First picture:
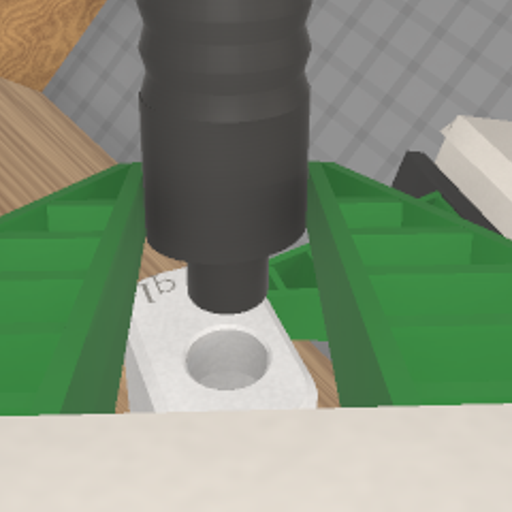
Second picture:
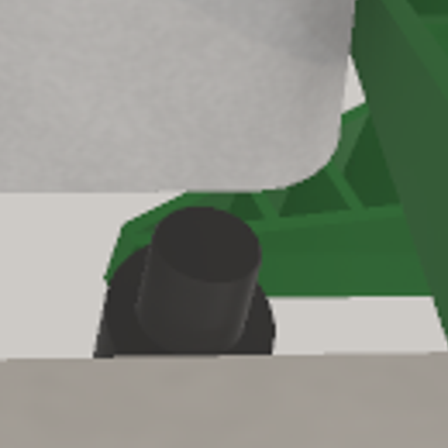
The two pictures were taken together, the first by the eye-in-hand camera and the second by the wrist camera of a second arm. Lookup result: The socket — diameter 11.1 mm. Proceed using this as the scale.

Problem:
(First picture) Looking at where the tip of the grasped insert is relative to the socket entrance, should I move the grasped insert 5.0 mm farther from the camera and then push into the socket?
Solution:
Not yet. Tilt the grasped insert's tail end 9° closer to the camera, pivoting on its tip. Then make that move, and push it straight in.
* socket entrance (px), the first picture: (227, 355)
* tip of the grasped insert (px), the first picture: (227, 292)
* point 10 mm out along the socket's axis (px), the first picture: (226, 300)
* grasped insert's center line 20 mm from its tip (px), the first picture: (226, 140)
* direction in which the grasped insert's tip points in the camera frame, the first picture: [-0.02, 0.91, 0.42]
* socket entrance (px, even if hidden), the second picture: (156, 116)
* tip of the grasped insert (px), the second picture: (208, 243)
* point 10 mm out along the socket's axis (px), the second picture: (154, 206)
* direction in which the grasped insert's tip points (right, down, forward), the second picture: [0.18, -0.83, -0.53]
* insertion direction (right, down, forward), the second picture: [0.04, -0.81, -0.59]
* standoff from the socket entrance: 16.0 mm
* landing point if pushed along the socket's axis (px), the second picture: (215, 103)
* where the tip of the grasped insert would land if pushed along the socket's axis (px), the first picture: (228, 384)
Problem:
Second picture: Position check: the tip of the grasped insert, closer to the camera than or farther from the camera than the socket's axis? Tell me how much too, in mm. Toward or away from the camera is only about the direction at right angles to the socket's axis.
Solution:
1.8 mm farther
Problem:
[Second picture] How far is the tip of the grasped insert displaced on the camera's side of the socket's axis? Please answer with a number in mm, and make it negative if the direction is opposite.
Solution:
-1.8
